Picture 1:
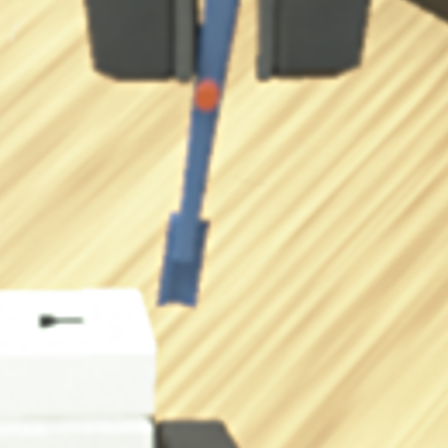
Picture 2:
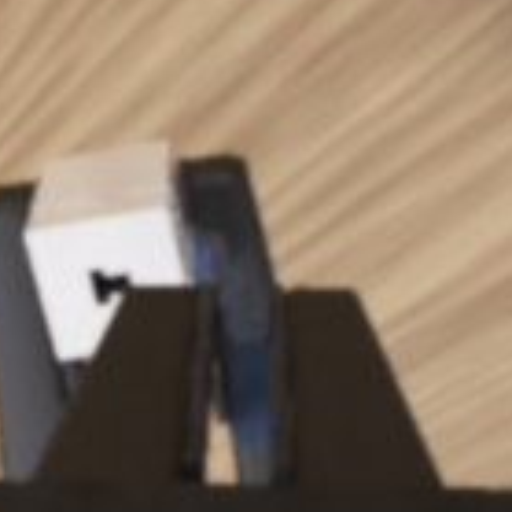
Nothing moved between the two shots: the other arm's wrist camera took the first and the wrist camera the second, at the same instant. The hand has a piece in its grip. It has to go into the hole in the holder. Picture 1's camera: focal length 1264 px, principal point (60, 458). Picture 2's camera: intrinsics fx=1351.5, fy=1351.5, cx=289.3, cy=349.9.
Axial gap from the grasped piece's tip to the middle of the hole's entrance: 0 mm
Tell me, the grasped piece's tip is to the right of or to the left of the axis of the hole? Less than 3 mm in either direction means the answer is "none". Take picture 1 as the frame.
Right
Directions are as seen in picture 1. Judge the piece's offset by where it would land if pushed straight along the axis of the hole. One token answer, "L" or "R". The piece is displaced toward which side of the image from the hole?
R
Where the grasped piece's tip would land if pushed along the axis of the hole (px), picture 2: (203, 238)
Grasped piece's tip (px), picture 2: (203, 239)
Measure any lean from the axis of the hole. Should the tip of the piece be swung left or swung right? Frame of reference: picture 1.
It should be swung right.
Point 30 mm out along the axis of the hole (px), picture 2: (93, 429)
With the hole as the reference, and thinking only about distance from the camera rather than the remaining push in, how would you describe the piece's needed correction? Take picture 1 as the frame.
Closer to the camera
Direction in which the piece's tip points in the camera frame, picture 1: [-0.10, 0.88, 0.46]
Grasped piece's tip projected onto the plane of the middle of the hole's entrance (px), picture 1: (176, 305)
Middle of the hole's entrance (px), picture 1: (61, 320)
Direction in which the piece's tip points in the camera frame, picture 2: [-0.17, -0.44, 0.88]
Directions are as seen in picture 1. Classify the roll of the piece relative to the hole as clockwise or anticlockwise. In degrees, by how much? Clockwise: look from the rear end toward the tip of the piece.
Hard to tell from this view: probably between 21° clockwise and 7° anticlockwise. A closer look or another angle would help.
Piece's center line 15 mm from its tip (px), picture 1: (203, 132)
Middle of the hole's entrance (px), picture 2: (111, 285)
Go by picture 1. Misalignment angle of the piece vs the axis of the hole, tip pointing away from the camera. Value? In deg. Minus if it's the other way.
0
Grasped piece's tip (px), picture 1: (177, 302)
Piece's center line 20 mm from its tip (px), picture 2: (228, 321)
